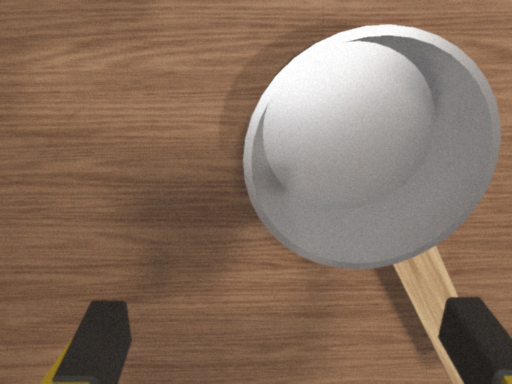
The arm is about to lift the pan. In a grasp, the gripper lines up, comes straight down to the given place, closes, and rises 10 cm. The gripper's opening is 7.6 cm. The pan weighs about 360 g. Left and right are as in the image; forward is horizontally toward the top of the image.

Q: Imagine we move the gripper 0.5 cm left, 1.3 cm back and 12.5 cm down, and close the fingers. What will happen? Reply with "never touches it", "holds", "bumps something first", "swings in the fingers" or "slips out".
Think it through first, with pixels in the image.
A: Open fingertips: (181, 176) and (328, 175)
Their height above the table: 1.7 cm
Way in: clear.
The fingers overlap it by 3.2 cm from their tips.
Width at the pads: 1.2 cm
Once gripped, the pads press on it about 20° from head-on.
Weight: about 360 g
Center of mass: (362, 155), 5.3 cm horizontally from the middle of where it's gripped
That's more twist than the pads can resist.
Answer: swings in the fingers

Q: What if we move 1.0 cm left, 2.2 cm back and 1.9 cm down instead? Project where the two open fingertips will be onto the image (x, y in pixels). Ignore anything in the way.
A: (119, 335) and (369, 332)

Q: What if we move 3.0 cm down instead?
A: (153, 254) and (401, 252)
